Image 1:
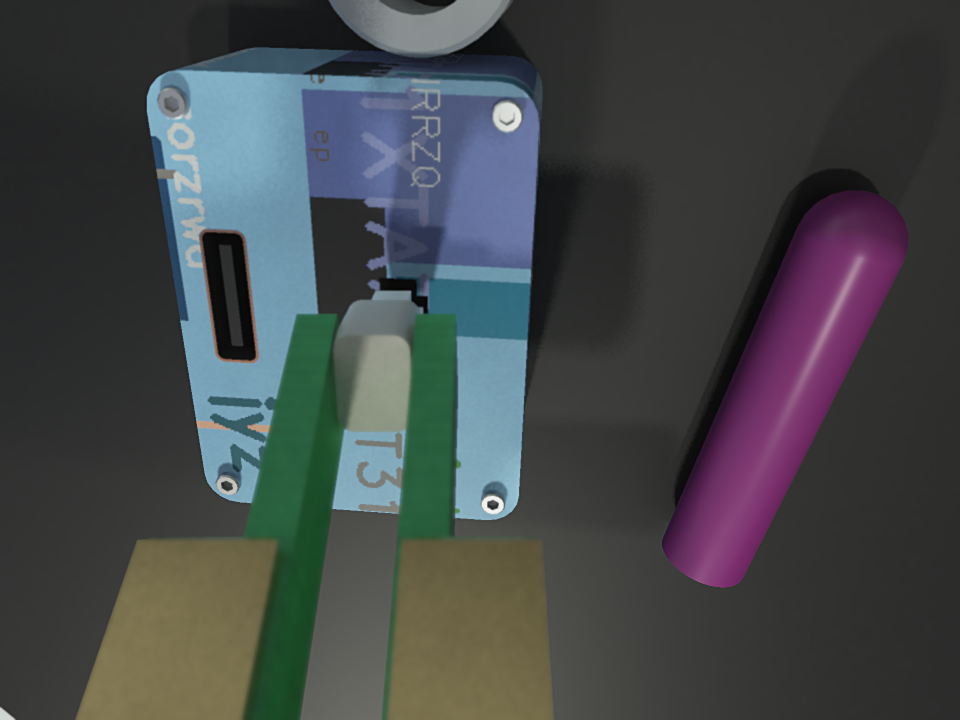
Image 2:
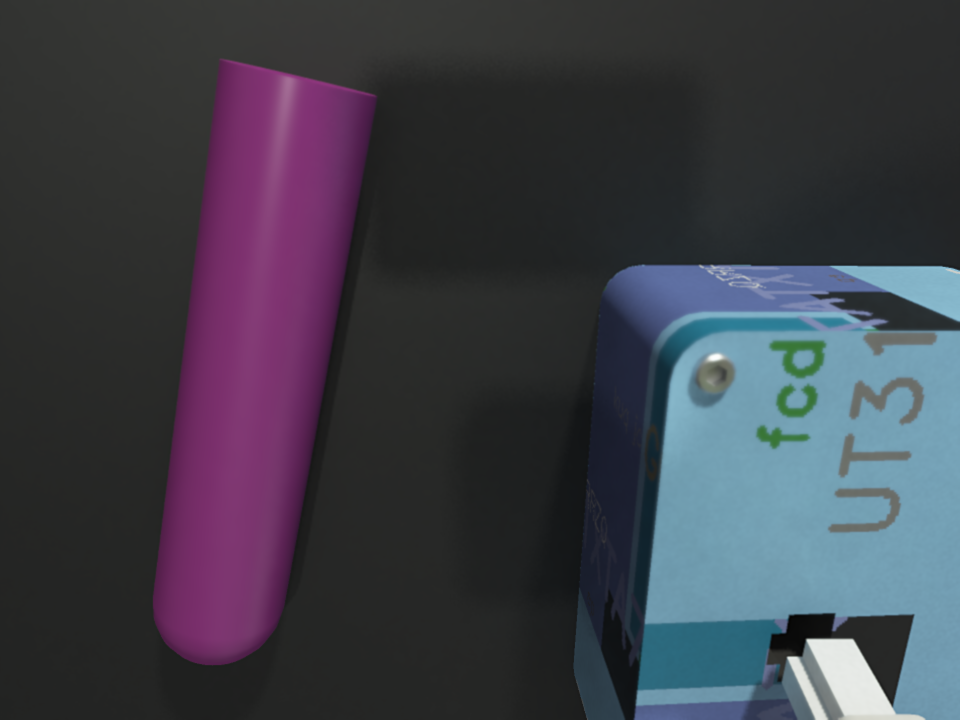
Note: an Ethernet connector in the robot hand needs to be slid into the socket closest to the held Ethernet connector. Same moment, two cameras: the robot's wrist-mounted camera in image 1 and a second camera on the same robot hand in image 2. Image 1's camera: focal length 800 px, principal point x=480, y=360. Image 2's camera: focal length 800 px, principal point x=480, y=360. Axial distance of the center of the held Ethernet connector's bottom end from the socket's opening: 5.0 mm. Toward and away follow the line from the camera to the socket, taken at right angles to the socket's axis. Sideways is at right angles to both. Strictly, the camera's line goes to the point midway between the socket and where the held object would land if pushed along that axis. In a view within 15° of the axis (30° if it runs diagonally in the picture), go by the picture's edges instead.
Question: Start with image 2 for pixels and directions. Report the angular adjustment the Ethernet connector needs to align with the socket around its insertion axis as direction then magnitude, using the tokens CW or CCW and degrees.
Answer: CW 2
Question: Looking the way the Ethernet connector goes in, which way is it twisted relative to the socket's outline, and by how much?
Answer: Counterclockwise, 2°
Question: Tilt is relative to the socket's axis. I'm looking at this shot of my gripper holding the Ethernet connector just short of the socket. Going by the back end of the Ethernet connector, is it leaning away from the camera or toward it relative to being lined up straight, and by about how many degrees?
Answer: Away from the camera, 2°
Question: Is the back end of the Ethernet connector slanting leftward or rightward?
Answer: It slants leftward.
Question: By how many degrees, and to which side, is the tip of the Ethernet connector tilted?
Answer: 7° to the right
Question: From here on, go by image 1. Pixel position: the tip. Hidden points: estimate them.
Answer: x=394, y=319
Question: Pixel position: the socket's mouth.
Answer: x=398, y=307
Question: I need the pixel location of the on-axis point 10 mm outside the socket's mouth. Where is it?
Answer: x=389, y=329
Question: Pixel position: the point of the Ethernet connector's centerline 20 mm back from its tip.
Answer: x=382, y=356
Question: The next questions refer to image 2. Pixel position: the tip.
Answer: x=821, y=668
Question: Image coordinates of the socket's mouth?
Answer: x=806, y=647
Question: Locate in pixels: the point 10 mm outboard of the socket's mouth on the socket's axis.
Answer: x=839, y=695
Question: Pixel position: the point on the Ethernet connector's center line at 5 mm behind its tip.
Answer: x=835, y=696
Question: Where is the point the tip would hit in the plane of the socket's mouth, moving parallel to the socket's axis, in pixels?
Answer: x=805, y=646
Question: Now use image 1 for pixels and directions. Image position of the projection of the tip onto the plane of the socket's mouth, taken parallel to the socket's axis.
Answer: x=399, y=309
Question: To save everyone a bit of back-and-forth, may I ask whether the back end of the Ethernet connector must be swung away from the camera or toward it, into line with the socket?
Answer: Away
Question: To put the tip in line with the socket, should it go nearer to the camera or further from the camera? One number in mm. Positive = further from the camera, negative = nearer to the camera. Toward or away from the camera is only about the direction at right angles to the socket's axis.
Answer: -0.3
